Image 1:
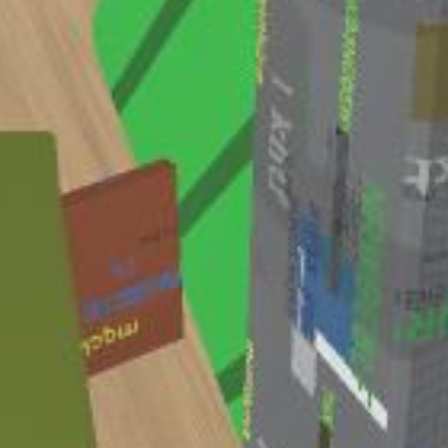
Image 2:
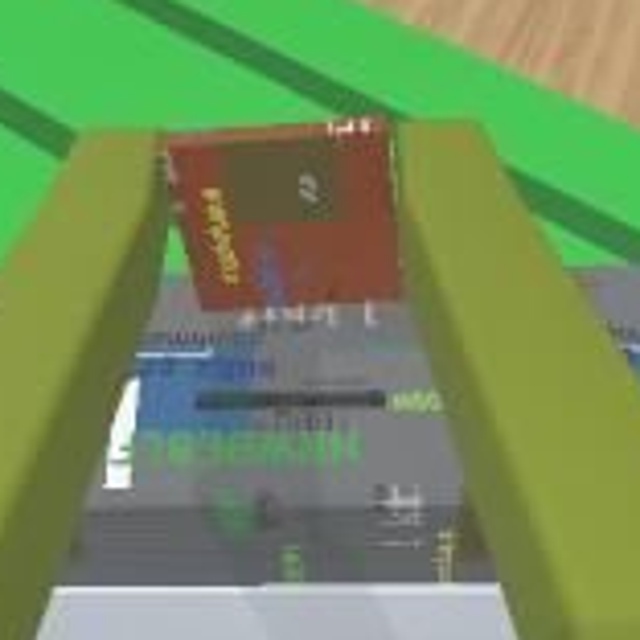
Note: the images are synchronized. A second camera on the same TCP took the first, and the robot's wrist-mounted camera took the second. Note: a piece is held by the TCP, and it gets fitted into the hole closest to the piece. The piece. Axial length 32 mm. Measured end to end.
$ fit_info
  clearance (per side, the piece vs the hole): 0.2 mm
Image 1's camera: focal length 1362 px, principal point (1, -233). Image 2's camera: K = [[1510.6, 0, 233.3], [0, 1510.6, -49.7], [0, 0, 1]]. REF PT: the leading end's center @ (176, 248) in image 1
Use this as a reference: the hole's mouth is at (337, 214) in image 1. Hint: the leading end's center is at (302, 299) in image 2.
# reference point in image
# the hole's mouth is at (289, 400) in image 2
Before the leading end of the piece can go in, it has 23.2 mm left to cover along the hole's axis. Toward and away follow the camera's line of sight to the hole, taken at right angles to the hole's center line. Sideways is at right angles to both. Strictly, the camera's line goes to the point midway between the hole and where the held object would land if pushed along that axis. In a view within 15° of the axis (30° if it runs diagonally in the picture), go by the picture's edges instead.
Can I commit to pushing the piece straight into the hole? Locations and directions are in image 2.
No. Swing the piece's rear end 3 degrees to the right and 4 degrees further from the camera, pivoting on its leading end. Shift the piece 3 mm to the left and 2 mm further from the camera. Then slide it straight in.

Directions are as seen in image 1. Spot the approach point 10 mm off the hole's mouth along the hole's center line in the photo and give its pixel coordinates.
(267, 233)

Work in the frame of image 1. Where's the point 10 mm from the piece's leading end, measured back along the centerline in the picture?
(101, 277)

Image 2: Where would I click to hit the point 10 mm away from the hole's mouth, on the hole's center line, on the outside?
(285, 355)

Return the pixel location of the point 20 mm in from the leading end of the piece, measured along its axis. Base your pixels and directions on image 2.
(283, 199)

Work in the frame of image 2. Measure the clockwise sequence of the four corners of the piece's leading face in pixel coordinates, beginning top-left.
(202, 298), (402, 285), (404, 301), (201, 313)

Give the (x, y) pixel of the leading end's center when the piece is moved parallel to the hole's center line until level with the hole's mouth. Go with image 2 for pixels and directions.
(310, 409)

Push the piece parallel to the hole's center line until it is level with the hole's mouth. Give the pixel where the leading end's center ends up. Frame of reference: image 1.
(345, 202)
